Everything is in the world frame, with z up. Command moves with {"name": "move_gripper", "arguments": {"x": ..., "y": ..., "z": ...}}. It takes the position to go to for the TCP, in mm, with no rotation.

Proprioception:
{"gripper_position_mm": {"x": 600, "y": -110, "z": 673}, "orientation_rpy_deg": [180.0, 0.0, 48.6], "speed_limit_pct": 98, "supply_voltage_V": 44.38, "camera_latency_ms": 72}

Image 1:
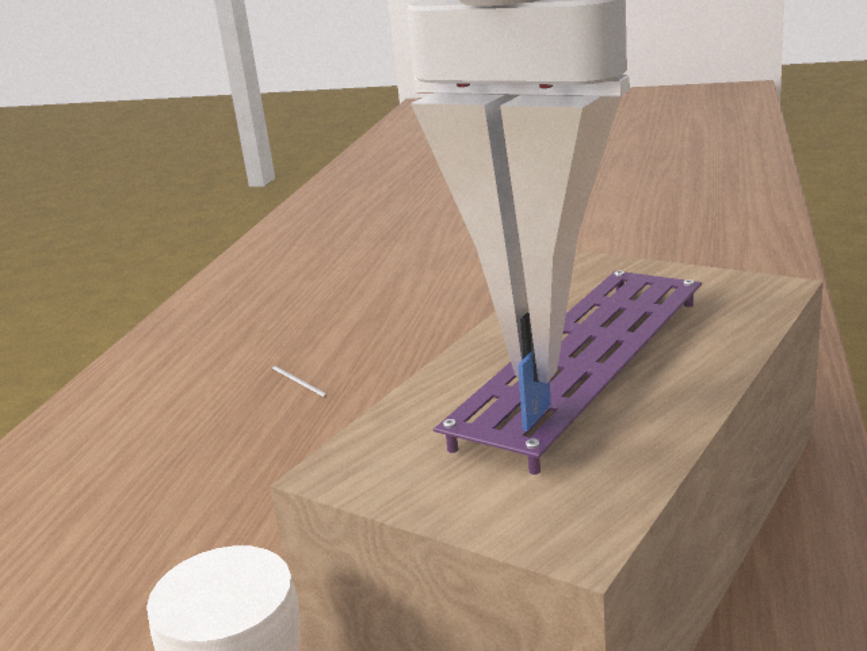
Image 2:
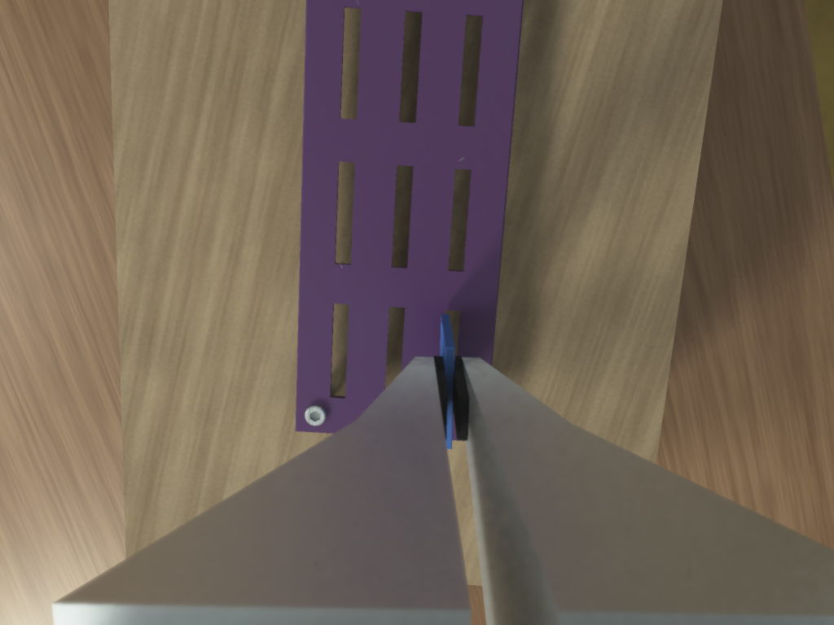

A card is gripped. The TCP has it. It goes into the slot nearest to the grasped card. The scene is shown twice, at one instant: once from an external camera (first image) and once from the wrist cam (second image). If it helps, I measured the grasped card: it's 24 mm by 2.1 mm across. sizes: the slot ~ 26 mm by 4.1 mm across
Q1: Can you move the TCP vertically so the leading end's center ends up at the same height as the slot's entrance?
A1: {"name": "move_gripper", "arguments": {"x": 600, "y": -110, "z": 671}}
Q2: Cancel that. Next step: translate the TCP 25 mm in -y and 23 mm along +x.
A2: {"name": "move_gripper", "arguments": {"x": 623, "y": -135, "z": 673}}
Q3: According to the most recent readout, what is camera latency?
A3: 72 ms
